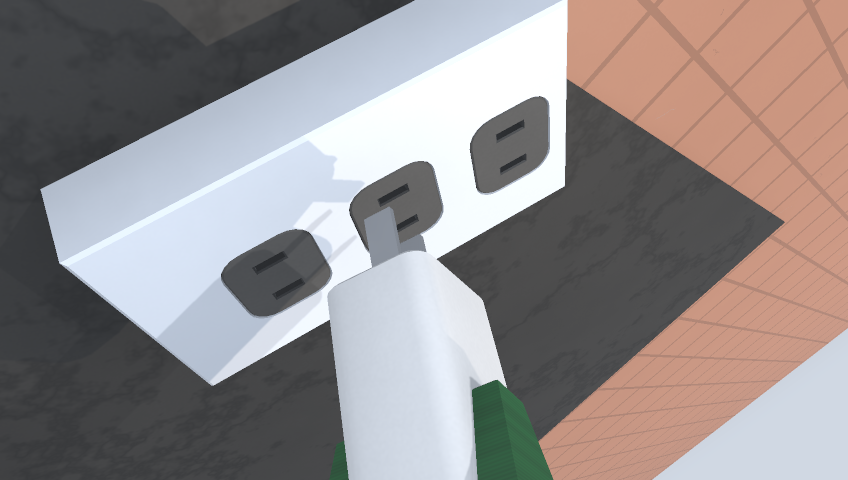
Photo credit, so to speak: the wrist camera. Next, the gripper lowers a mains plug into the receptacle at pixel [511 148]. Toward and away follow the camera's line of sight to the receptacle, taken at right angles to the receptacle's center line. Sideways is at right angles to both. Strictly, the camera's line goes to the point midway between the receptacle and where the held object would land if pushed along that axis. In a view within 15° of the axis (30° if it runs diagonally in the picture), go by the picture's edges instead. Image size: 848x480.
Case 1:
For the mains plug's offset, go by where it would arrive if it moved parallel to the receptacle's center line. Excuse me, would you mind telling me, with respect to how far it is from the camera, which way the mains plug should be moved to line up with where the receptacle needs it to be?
Farther from the camera
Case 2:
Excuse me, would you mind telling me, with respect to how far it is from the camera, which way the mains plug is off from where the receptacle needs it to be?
Too near the camera
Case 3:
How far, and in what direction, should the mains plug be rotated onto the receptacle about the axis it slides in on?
19 degrees clockwise
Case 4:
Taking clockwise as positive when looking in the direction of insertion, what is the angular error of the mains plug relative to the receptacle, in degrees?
-19°
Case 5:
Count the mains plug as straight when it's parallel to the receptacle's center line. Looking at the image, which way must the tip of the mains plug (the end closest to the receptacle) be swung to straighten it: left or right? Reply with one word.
left
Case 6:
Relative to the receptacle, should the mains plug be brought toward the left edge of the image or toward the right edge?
It should be brought toward the right edge.
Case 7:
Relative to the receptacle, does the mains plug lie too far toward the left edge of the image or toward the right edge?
It lies too far toward the left edge.
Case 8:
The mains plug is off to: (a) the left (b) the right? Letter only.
a
